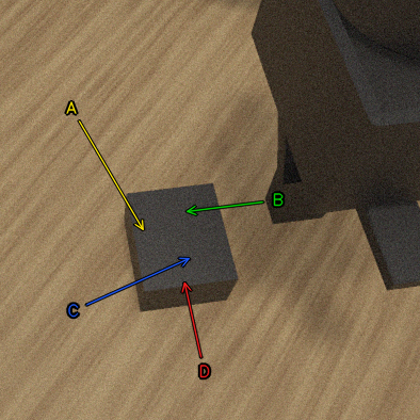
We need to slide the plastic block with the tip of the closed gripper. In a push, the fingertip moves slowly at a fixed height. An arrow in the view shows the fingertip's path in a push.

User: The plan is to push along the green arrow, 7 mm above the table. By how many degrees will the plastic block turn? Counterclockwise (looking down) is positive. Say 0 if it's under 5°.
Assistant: 27
